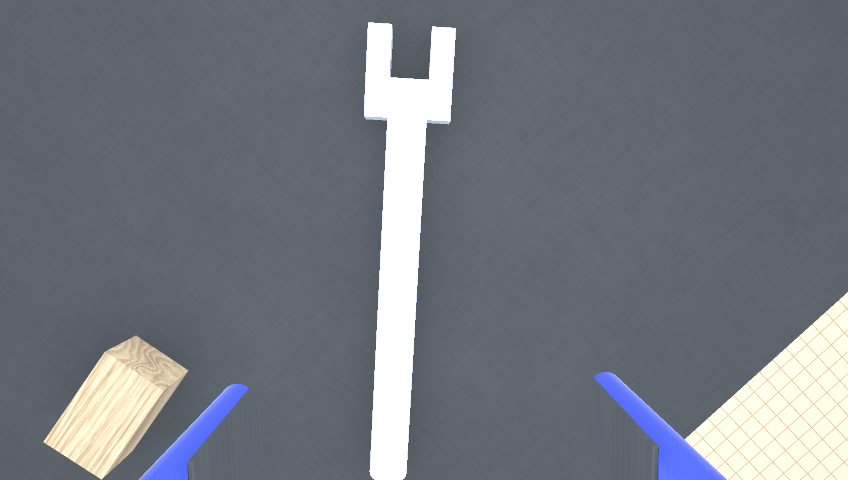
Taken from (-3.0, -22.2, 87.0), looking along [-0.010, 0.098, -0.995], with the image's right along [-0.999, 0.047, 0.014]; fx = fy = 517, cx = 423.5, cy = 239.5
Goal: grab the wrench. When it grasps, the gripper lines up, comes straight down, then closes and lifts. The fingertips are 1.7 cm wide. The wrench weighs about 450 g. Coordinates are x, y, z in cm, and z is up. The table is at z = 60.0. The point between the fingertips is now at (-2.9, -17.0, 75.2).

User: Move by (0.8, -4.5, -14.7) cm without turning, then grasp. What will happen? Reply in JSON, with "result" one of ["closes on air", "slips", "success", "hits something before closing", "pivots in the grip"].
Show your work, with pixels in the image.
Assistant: Open fingertips: (324, 205) and (473, 201)
Their height above the table: 0.6 cm
Way in: clear.
The fingers overlap it by 0.6 cm from their tips.
Width at the pads: 2.0 cm
Once gripped, the pads press on it head-on.
Weight: about 450 g
Center of mass: (400, 240), 1.9 cm horizontally from the middle of where it's gripped
The pads can hold that.
Answer: {"result": "success"}

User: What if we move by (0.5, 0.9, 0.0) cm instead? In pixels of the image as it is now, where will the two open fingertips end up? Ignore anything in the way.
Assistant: (243, 454) and (563, 443)

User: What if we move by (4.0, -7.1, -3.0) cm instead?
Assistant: (127, 130) and (400, 123)

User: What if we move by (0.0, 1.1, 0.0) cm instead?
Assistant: (264, 459) and (583, 448)
